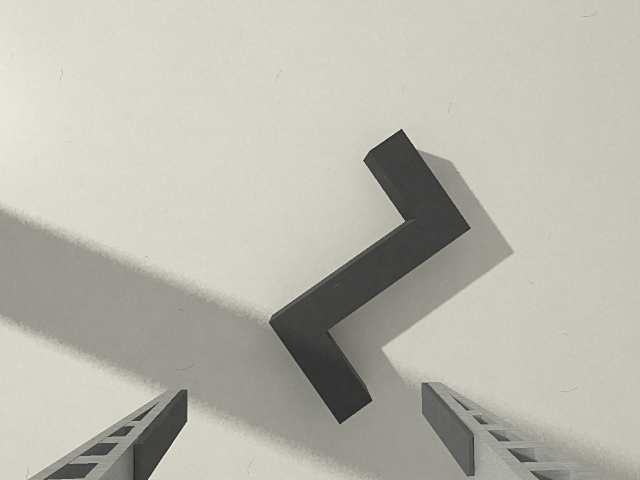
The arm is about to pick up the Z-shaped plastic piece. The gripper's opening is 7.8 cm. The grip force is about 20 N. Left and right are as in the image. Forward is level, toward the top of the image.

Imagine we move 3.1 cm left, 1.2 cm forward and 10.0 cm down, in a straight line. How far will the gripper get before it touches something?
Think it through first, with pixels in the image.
Path of the gripper's tip: [305, 401] to [252, 315]
Height above the table: 10.9 cm to 0.9 cm
After 8.9 cm, a finger hits the Z-shaped plastic piece at [332, 312].
Answer: About 8.9 cm

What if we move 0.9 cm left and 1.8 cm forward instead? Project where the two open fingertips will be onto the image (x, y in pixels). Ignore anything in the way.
[161, 351] and [395, 345]

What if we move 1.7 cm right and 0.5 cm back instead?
[240, 419] and [472, 412]

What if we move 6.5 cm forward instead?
[189, 207] and [420, 205]

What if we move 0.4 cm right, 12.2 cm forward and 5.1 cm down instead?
[230, 96] and [397, 97]
